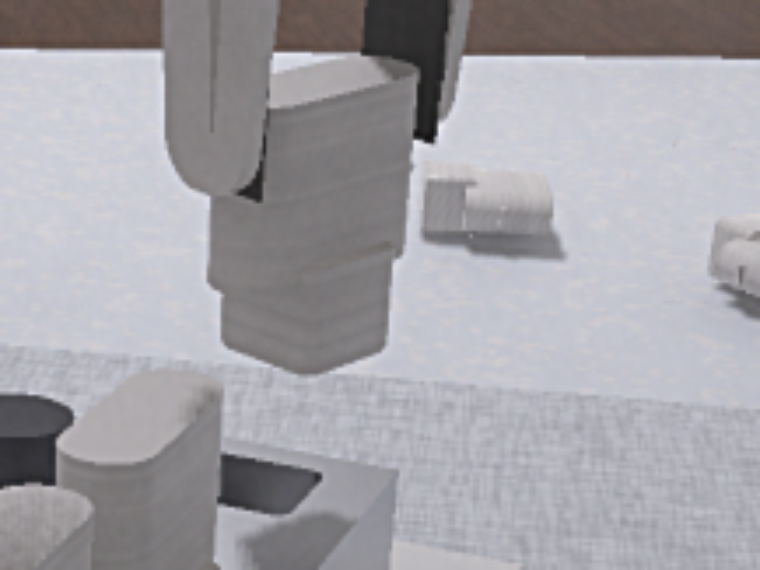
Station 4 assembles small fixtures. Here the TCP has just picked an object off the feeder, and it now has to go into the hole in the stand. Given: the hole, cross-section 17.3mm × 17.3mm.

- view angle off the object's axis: 69.2°
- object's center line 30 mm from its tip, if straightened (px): (319, 121)
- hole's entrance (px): (247, 483)
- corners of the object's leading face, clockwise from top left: (216, 344), (298, 316), (389, 349), (307, 379)
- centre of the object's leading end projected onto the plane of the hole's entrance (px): (292, 486)
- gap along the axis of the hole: 20.0 mm
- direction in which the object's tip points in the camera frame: [-0.05, 0.88, 0.47]

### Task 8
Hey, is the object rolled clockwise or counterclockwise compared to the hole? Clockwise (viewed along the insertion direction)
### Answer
clockwise

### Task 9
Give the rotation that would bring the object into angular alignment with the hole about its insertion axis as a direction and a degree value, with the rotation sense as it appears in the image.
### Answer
anticlockwise 23.6 deg
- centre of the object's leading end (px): (303, 346)
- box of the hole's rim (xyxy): [164, 450, 327, 518]
